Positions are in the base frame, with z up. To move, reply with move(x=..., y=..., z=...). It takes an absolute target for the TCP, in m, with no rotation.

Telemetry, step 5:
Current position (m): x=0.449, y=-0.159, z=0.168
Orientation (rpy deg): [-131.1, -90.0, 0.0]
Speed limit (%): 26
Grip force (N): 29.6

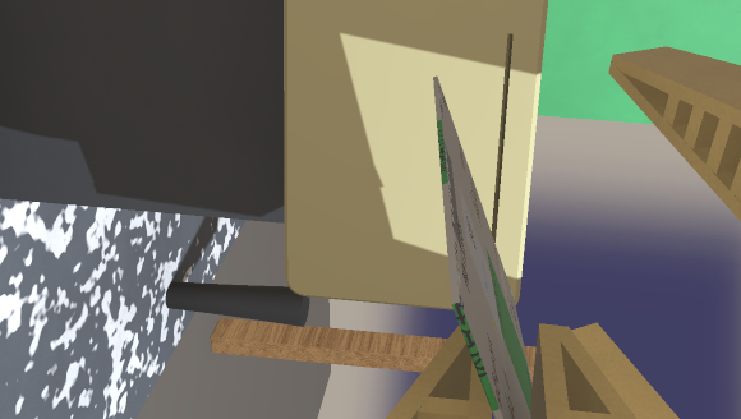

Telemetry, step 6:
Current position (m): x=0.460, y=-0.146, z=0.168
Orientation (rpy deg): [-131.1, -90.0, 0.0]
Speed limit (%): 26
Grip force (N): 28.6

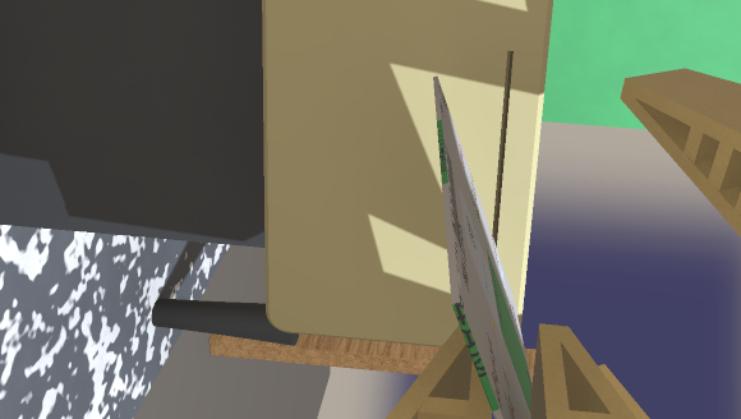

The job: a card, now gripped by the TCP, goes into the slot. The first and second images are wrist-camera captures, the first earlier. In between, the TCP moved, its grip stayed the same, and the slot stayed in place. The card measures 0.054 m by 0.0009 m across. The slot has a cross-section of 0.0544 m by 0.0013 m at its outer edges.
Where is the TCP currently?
x=0.460, y=-0.146, z=0.168
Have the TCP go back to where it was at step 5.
move(x=0.449, y=-0.159, z=0.168)
